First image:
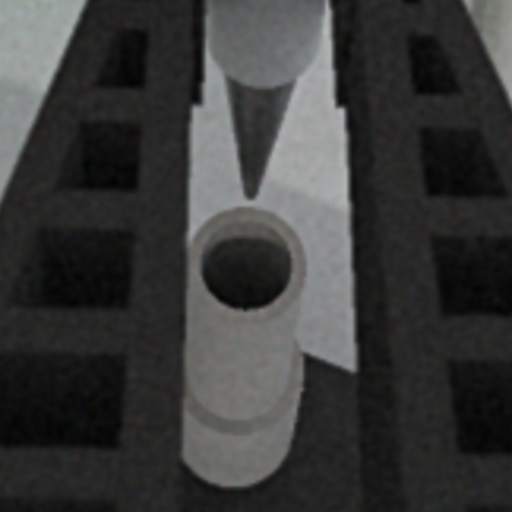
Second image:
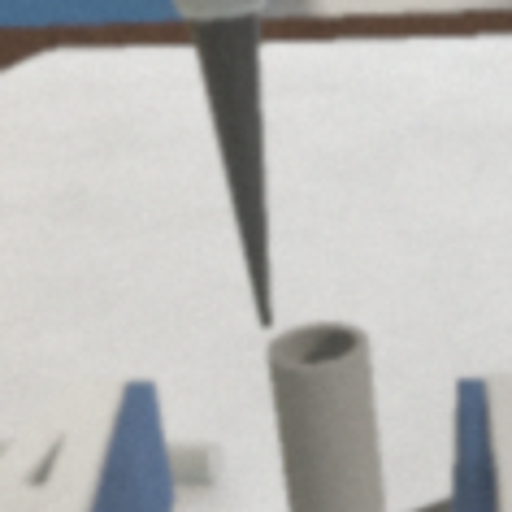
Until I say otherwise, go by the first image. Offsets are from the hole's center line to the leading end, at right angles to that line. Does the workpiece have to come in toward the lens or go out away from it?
in
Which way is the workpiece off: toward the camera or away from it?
Away from the camera, 8.3 mm.
